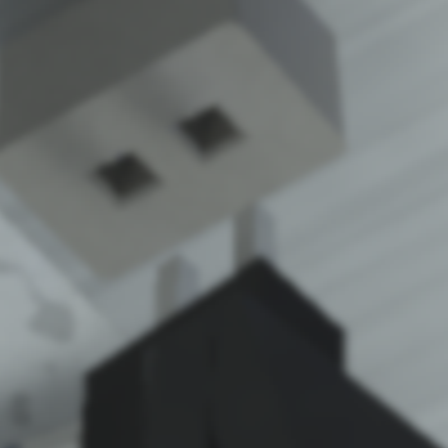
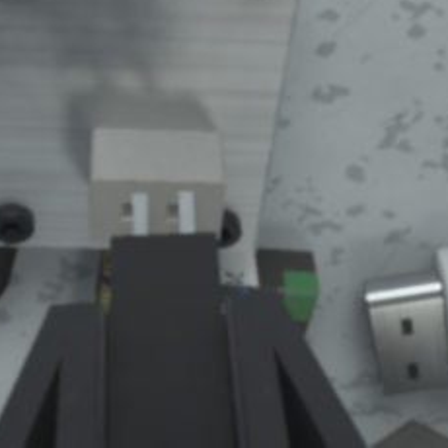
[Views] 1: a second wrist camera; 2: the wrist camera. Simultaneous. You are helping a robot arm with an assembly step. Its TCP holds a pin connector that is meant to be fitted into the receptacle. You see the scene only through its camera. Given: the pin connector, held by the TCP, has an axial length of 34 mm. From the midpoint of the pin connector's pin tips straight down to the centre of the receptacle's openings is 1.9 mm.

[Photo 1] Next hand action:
Tilt the pin connector's tail end 2° away from the viewer, pivoting on its leading end. Twist it 6° clockwise, as seen from its tail end. Move the pin connector 2.4 mm to the left and 4.0 mm toward the viewer. Then guide it straight in.

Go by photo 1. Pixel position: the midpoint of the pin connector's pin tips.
(215, 243)

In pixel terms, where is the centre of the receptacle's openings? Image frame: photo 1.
(167, 155)

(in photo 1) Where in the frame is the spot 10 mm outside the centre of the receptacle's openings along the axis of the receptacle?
(167, 304)

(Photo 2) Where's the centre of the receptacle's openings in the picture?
(156, 212)

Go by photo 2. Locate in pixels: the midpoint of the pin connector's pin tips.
(162, 197)

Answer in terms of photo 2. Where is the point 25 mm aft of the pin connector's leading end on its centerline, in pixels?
(170, 407)

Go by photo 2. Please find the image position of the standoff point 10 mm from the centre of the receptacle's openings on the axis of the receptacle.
(158, 284)

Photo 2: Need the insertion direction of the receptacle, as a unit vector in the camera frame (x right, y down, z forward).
[-0.03, -0.55, 0.83]

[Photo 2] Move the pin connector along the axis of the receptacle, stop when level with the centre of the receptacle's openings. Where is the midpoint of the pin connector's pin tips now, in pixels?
(162, 184)

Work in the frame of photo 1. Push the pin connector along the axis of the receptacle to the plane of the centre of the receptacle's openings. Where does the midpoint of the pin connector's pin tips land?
(215, 215)

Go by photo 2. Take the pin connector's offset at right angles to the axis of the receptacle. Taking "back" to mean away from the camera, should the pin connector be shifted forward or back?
back

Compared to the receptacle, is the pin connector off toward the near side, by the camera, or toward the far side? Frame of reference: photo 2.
Toward the near side, 4.6 mm.

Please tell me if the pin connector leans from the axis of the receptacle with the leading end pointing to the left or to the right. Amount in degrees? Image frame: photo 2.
0°
